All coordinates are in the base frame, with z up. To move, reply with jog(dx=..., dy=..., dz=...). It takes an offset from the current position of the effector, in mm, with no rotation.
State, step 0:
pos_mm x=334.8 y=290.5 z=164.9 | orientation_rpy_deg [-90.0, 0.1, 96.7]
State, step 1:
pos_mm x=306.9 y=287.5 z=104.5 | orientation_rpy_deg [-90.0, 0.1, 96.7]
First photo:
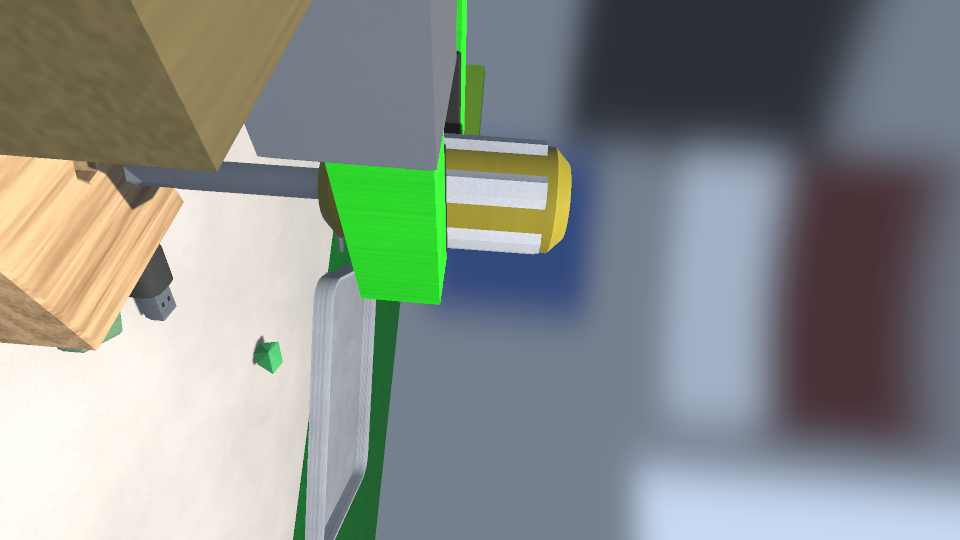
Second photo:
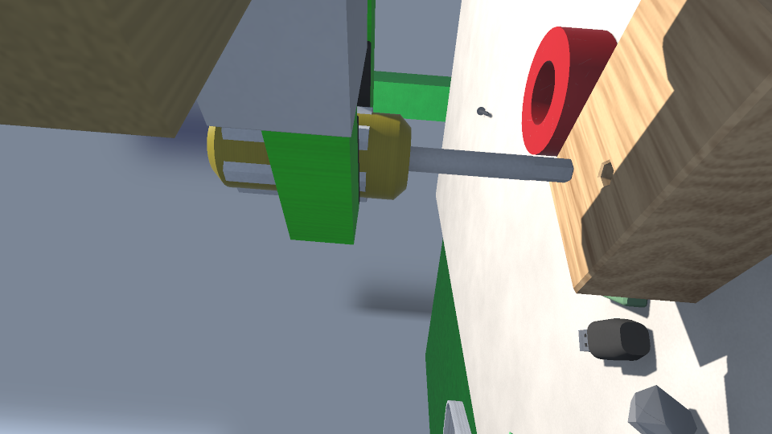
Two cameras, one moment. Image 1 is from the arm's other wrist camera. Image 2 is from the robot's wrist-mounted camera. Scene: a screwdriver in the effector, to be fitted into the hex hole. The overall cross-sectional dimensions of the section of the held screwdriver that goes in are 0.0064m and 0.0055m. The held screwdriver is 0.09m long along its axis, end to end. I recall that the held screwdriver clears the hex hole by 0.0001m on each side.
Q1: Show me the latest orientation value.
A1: [-90.0, 0.1, 96.7]

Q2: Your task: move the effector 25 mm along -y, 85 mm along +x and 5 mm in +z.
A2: jog(dx=85.0, dy=-25.0, dz=5.0)

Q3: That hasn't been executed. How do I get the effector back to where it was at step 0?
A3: jog(dx=27.9, dy=3.0, dz=60.4)

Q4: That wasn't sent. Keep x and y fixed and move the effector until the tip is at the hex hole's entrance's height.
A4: jog(dx=0.0, dy=0.0, dz=-9.3)
